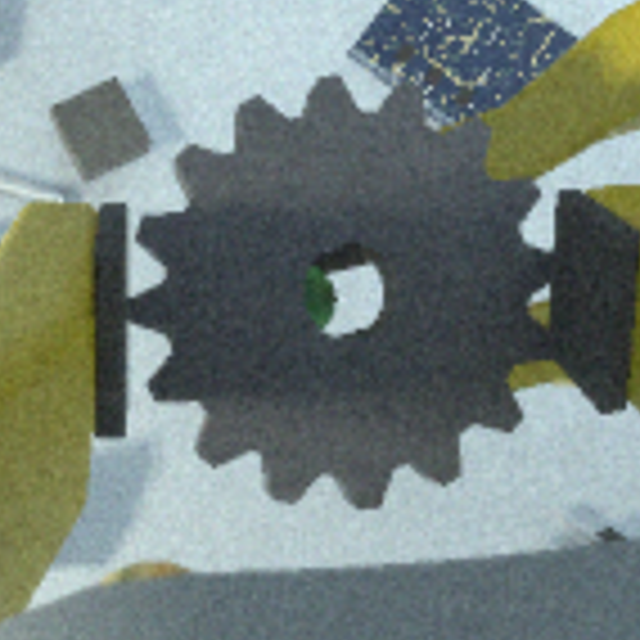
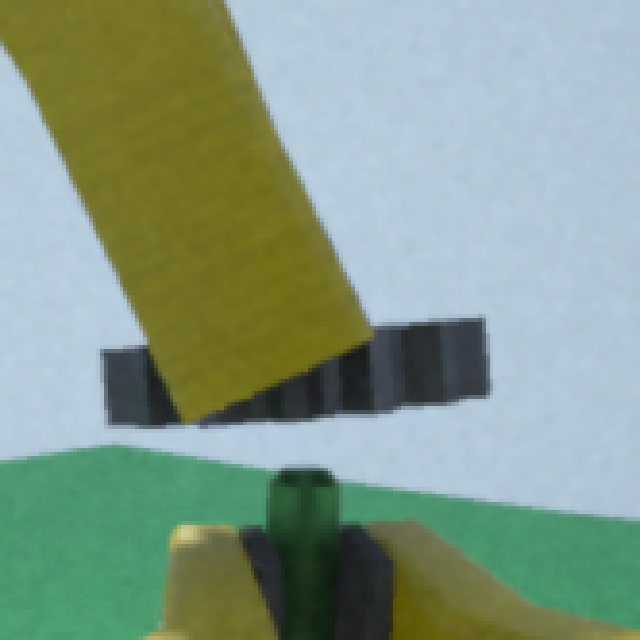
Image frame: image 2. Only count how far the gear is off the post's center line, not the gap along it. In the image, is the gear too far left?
Yes
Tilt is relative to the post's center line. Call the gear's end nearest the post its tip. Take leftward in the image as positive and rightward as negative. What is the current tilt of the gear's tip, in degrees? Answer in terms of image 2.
-6°
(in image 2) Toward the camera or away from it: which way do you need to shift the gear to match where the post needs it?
Away
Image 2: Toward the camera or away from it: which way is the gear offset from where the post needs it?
Toward
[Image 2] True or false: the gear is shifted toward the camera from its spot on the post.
True
